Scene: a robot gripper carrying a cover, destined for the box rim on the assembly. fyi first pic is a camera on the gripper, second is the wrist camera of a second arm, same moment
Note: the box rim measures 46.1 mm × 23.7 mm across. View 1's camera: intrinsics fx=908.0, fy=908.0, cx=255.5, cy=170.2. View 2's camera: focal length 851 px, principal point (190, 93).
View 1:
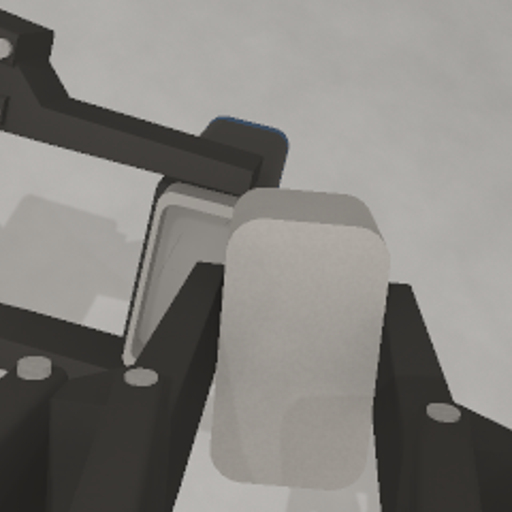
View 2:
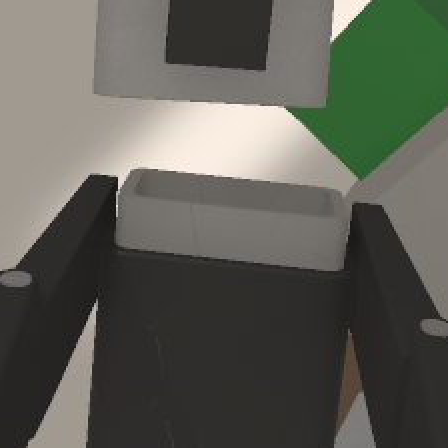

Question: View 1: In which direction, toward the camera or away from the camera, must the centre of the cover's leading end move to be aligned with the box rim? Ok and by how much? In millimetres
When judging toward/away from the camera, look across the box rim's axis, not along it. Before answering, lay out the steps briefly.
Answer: View 1: leading end at (294, 308), box rim at (187, 292)
View 2: leading end at (206, 95), box rim at (234, 192)
Let g be the gap along the axis, d the offset away from view 1's camera, and s the offset to the right in view 1
s ≈ 24.1 mm
In view 1 it looks -6.7 mm out along the axis: 0.36 g + 0.92 d - 0.14 s = -6.7
In view 2 it looks 21.8 mm out along the axis: 0.96 g - 0.01 d + 0.27 s = 21.8
Solving: g = 15.8 mm, d = -9.8 mm
=> away, 9.8 mm

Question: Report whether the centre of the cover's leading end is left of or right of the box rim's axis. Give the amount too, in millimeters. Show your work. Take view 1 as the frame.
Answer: Leading end at (294, 308), box rim at (187, 292)
Gap along the axis ≈ 15.9 mm
Pushed straight on, it lands at (296, 284)
Its miss has a component of 102.1 px right
Scale that way ≈ 4.24 px/mm
Offset = 102.1 / 4.24 = 24.1 mm
=> right, 24.1 mm

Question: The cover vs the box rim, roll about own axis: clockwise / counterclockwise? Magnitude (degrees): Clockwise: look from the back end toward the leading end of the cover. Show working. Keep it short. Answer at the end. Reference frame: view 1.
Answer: Across its leading end, its midline runs from (225, 302) to (362, 314)
Matched to the box rim, that would run from (226, 292) to (361, 323)
So it's rolled about 9° counterclockwise
=> counterclockwise, 9°

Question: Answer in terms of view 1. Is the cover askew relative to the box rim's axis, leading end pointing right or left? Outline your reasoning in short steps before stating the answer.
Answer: Leading end at (294, 308)
20 mm back along its center line: (296, 342)
If it were straight, that would be at (289, 343)
The difference has a component of 6.4 px right
At about 5.11 px/mm, that's 6.4 / 5.11 = 1.3 mm
Its back end leans asin(1.3 / 20) = 4° that way, so its leading end points left
=> left

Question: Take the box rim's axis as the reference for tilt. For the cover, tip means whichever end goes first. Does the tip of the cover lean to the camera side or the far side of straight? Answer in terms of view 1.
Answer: It leans to the far side, by 2°.

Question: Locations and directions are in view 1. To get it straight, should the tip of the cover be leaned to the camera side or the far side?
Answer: Lean it 2° to the camera side.
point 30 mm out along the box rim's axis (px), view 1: (165, 341)
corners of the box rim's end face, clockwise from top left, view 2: (133, 167), (340, 189), (351, 221), (115, 195)
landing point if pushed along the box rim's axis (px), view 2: (200, 160)
